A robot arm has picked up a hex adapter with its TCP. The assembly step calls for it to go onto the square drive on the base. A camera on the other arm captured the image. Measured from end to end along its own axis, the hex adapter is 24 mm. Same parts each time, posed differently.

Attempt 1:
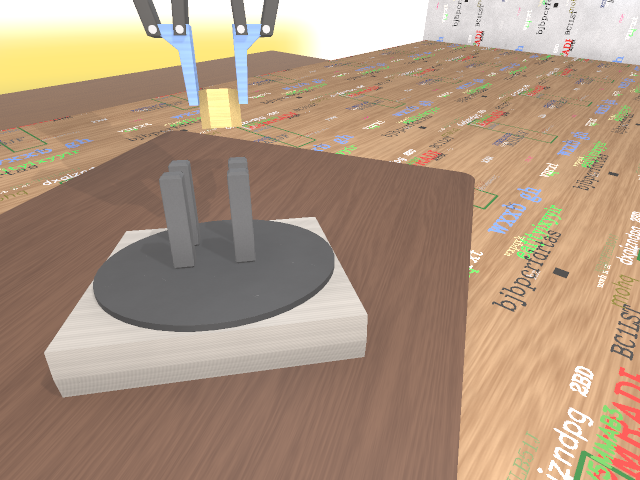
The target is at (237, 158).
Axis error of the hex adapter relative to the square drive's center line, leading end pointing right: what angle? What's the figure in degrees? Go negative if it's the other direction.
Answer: 0.7
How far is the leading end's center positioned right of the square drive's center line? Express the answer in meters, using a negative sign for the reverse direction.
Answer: -0.0079
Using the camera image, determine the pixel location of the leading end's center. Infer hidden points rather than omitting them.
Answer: (222, 127)
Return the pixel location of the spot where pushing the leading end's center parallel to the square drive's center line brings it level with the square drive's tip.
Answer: (225, 157)
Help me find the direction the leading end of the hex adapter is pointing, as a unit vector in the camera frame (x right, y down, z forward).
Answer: [0.05, 0.96, 0.28]
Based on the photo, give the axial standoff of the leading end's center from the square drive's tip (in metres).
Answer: 0.0194 m

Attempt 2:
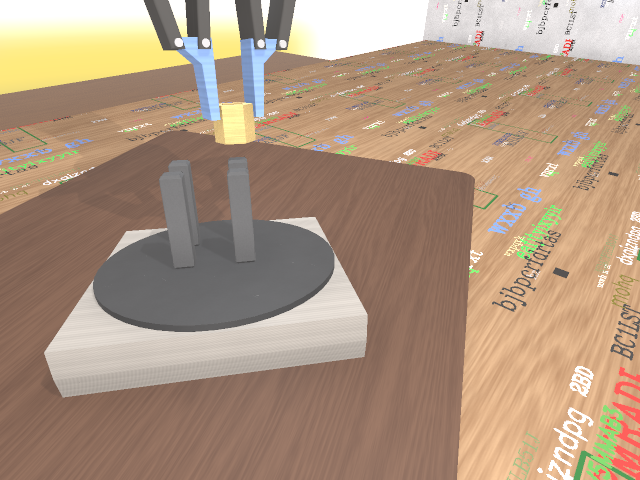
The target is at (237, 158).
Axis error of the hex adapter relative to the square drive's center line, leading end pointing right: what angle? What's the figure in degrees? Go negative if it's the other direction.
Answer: 0.1
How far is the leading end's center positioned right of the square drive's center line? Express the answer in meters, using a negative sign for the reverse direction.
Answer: 0.0001
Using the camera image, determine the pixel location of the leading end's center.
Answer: (235, 141)
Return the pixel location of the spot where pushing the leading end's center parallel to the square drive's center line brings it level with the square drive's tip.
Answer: (237, 158)
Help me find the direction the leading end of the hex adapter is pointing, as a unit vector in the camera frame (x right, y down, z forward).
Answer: [0.02, 0.92, 0.39]
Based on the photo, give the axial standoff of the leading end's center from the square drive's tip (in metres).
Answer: 0.0113 m

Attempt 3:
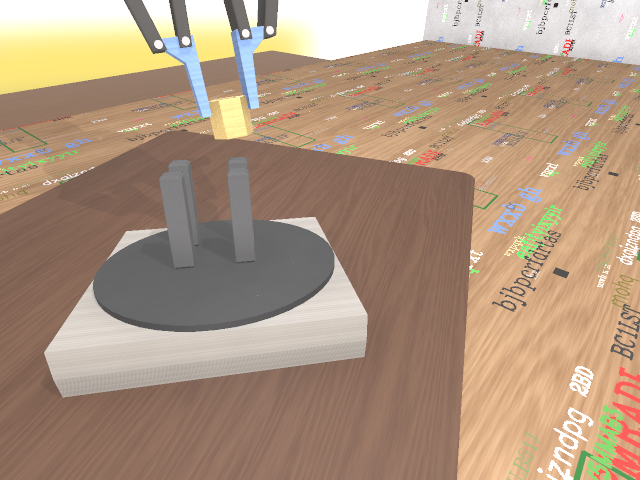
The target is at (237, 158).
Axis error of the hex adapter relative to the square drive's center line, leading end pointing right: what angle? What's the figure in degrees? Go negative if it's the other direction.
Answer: 7.0
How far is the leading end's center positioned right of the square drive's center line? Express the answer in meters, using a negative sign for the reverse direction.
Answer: -0.0004
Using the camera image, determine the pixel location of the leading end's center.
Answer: (234, 135)
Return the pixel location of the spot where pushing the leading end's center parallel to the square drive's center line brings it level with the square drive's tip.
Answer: (236, 158)
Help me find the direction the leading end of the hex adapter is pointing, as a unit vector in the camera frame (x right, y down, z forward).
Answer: [0.14, 0.90, 0.41]
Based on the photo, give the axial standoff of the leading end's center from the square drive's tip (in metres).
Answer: 0.0148 m

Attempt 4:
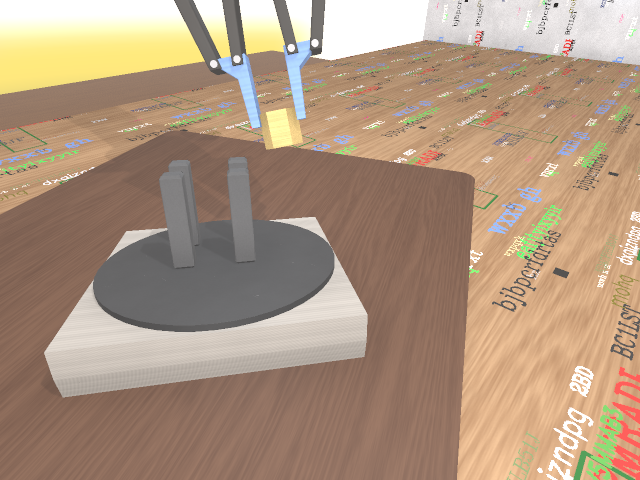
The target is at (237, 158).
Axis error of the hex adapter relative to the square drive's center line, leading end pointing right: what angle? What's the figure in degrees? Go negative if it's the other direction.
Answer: 8.6
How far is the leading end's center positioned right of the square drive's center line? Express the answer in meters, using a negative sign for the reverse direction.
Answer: 0.0325
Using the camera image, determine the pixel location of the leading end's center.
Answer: (284, 146)
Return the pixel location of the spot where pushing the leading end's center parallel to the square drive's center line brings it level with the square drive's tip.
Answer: (284, 154)
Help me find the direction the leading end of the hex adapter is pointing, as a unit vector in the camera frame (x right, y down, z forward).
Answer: [0.19, 0.95, 0.26]
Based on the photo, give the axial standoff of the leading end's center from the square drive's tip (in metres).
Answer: 0.0058 m

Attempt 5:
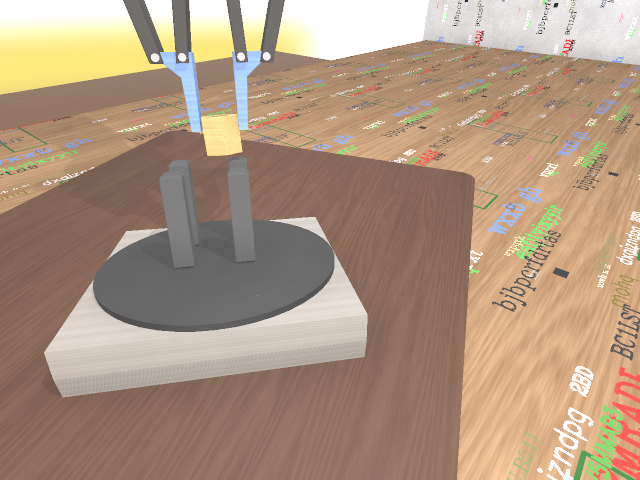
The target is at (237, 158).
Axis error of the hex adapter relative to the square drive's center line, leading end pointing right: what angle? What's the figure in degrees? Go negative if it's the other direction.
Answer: 2.7
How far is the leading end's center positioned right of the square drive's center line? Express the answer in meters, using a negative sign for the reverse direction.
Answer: -0.0080
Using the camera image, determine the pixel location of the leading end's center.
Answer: (224, 152)
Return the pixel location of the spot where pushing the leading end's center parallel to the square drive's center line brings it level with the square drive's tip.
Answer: (225, 159)
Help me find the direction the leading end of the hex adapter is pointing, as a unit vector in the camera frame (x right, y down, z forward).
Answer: [0.07, 0.93, 0.37]
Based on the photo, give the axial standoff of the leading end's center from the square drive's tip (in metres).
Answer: 0.0042 m

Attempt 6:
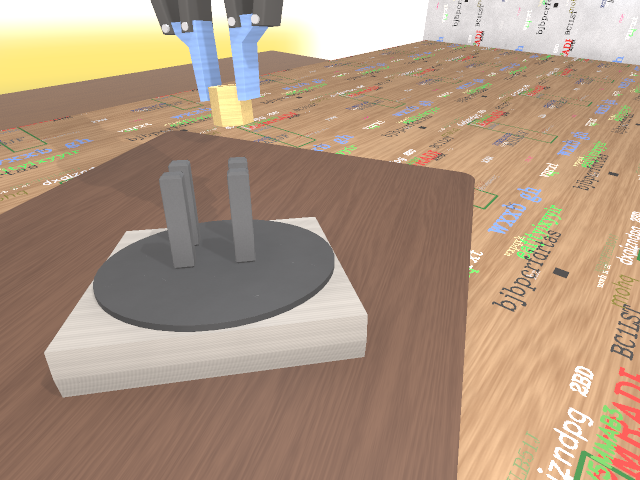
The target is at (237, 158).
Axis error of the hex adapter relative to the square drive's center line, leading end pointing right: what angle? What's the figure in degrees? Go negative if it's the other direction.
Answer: 2.7
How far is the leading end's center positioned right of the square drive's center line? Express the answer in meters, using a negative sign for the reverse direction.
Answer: 0.0000
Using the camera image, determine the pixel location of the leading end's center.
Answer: (234, 123)
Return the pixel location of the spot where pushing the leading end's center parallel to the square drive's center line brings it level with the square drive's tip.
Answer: (237, 157)
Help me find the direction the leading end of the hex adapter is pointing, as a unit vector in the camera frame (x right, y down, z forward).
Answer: [0.06, 0.90, 0.42]
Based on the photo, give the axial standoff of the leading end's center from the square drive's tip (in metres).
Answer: 0.0222 m

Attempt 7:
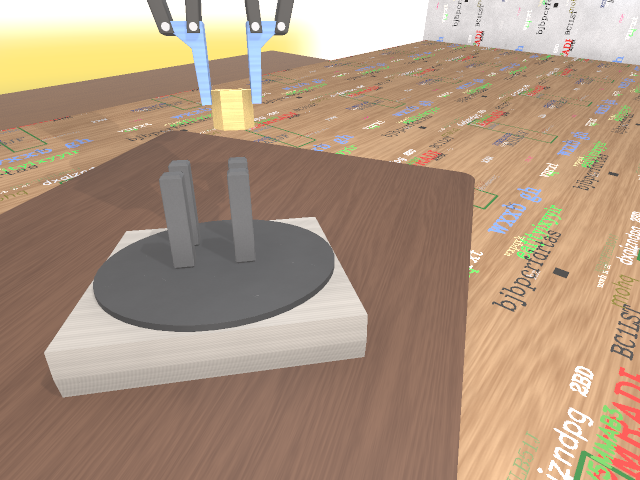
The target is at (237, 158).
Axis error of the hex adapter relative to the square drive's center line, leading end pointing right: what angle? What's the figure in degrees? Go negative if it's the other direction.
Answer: 0.0
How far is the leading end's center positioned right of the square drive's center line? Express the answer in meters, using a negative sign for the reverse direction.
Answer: 0.0000
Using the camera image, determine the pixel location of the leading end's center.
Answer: (234, 128)
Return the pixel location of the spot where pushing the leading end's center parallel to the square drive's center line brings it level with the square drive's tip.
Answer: (237, 158)
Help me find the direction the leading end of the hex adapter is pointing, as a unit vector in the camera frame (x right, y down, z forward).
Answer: [0.02, 0.92, 0.40]
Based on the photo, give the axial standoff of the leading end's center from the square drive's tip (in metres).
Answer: 0.0199 m

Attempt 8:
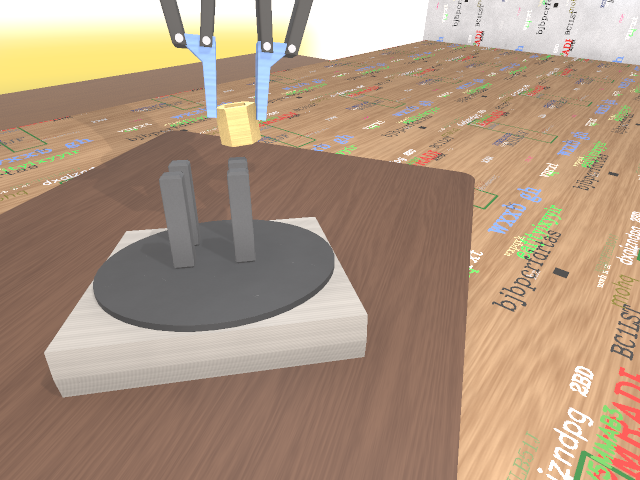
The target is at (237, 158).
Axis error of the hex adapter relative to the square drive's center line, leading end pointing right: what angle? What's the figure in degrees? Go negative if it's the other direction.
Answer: 5.7
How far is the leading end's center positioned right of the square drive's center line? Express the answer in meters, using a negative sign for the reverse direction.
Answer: 0.0038
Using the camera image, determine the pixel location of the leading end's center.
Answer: (241, 141)
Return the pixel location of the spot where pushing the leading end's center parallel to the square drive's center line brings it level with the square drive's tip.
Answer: (243, 158)
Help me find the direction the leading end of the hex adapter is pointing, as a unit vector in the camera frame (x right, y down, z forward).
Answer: [0.10, 0.88, 0.47]
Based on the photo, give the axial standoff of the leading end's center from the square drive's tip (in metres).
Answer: 0.0108 m
